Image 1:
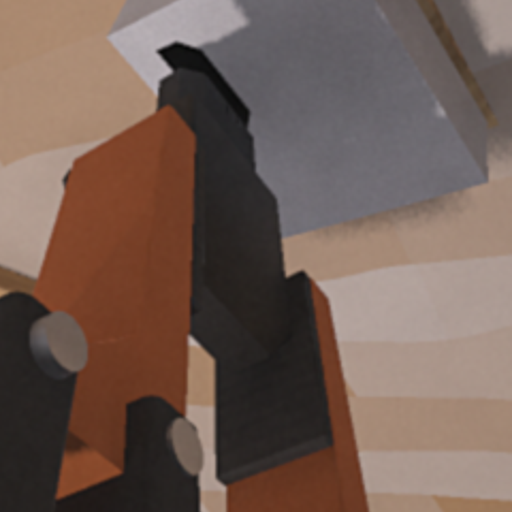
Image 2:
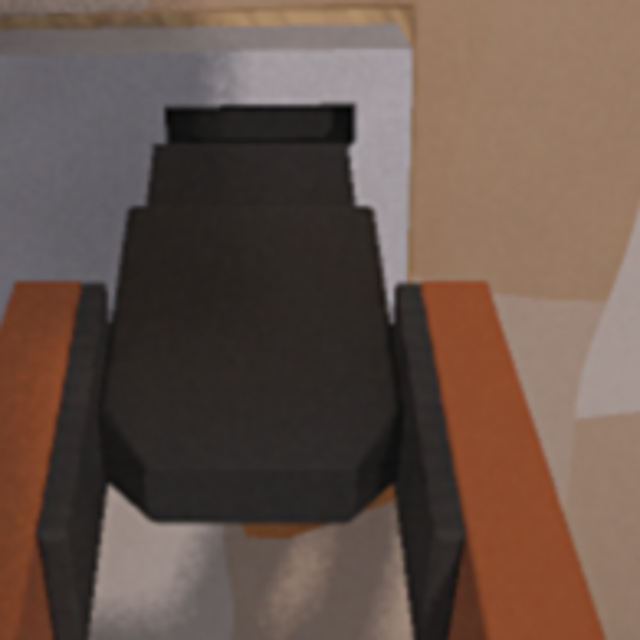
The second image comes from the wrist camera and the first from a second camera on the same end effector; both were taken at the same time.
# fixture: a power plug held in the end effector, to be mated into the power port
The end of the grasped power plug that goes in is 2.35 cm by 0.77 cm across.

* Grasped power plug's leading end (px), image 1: (212, 115)
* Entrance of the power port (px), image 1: (209, 88)
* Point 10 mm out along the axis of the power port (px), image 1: (197, 122)
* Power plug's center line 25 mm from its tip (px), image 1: (213, 198)
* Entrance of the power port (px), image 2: (260, 136)
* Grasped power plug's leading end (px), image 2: (250, 169)
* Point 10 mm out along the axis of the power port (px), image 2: (260, 158)
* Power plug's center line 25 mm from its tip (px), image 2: (250, 298)
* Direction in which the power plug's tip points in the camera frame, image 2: [0.00, -0.59, 0.81]
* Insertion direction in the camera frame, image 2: [0.01, -0.34, 0.94]
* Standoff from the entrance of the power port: 7.7 mm
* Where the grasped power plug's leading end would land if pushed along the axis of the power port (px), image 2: (251, 152)
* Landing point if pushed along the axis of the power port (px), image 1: (221, 89)
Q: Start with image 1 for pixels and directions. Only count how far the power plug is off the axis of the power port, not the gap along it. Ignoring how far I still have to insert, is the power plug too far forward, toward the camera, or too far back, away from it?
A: It's too far forward.
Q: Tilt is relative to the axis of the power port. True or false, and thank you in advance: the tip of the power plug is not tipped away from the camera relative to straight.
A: False
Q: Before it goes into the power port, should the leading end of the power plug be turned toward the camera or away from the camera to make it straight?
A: toward
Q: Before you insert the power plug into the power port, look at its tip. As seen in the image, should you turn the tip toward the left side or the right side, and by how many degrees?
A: The right side, 10 degrees
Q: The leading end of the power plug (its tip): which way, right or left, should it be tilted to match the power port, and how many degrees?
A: Right, 10°
